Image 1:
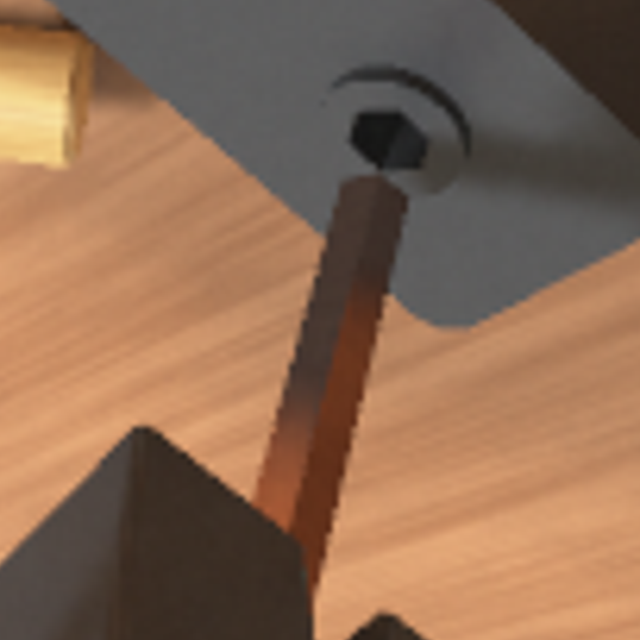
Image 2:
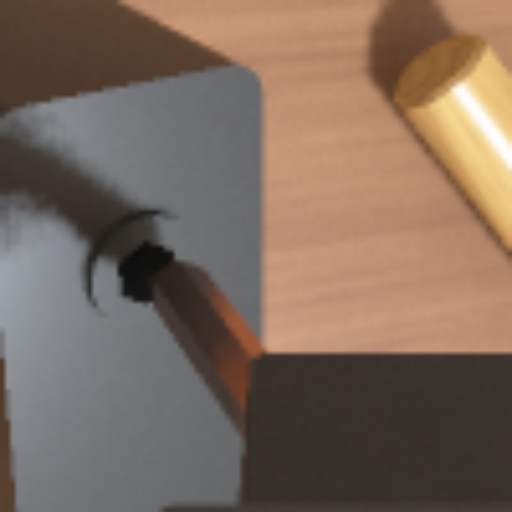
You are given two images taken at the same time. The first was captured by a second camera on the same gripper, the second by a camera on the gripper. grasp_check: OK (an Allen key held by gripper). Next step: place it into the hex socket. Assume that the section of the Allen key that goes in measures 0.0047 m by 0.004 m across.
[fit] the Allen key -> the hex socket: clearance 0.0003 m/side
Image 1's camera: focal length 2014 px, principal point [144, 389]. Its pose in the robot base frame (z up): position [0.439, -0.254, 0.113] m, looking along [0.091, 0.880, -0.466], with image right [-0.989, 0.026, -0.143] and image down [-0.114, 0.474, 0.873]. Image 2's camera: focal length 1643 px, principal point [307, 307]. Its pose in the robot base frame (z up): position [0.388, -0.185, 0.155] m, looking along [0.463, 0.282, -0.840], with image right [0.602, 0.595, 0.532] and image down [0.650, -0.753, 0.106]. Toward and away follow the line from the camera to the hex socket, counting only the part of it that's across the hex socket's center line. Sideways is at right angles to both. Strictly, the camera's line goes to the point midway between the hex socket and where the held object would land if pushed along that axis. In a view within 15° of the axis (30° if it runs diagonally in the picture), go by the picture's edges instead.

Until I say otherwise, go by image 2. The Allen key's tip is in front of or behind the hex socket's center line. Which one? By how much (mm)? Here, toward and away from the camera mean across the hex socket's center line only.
0 mm
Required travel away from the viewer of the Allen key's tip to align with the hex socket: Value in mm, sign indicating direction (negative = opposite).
0
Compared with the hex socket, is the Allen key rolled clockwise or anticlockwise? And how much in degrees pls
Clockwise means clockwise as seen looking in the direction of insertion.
0°
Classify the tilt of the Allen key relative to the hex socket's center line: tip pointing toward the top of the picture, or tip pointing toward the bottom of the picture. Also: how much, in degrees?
8° up
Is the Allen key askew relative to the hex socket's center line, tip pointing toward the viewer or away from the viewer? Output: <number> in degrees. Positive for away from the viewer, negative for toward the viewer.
10
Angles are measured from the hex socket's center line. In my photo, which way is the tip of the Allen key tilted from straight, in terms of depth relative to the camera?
Away from the camera
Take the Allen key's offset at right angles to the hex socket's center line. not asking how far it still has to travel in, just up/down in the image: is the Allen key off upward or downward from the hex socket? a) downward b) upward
b
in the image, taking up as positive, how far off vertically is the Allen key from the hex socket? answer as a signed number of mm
+1 mm
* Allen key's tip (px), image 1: [372, 201]
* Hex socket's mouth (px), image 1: [388, 141]
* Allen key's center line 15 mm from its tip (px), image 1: [329, 367]
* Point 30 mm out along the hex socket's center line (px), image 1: [206, 531]
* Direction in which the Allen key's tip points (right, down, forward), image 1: [0.23, -0.65, 0.72]
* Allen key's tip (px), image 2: [177, 286]
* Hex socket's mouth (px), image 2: [146, 273]
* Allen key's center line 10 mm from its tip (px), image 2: [219, 344]
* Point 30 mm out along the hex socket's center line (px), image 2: [377, 448]
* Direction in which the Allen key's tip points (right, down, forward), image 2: [-0.35, -0.41, 0.84]
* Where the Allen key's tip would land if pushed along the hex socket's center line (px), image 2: [148, 264]
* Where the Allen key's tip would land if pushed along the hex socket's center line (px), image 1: [395, 149]
